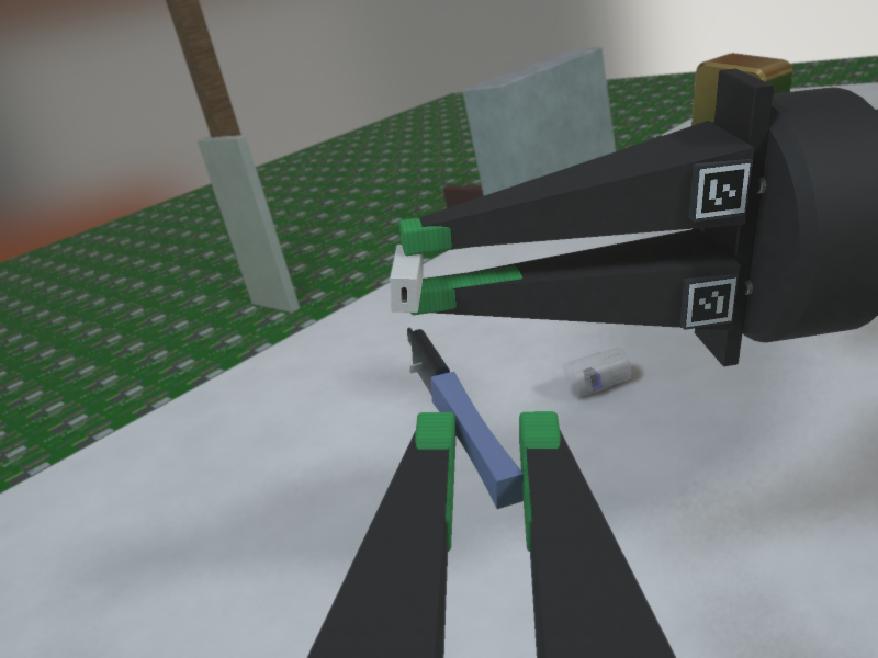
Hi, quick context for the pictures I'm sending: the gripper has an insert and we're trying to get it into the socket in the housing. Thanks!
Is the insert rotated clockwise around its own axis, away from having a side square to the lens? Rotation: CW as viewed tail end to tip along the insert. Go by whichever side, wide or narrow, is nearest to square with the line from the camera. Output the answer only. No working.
yes
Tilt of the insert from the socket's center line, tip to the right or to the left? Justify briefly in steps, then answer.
Tip at [409, 334]
50 mm back along its center line: [481, 446]
If it were straight, that would be at [391, 447]
The difference has a component of 89.2 px to the right
At about 4.54 px/mm, that's 89.2 / 4.54 = 19.6 mm
Its tail end leans asin(19.6 / 50) = 23° that way, so its tip points to the left
So: left
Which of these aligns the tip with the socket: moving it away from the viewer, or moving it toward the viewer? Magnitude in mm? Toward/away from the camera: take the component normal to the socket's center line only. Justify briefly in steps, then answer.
Tip at [409, 334], socket at [404, 295]
Gap along the axis ≈ 16.5 mm
Pushed straight in, it lands at [413, 306]
Its miss has a component of 9.0 px away from the viewer
Scale that way ≈ 3.08 px/mm
Offset = 9.0 / 3.08 = 2.9 mm
So: toward, 2.9 mm
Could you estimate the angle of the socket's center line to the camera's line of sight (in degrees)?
27°
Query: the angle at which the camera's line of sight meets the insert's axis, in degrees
37°
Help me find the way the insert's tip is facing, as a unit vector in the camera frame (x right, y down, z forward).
[-0.35, -0.50, 0.79]
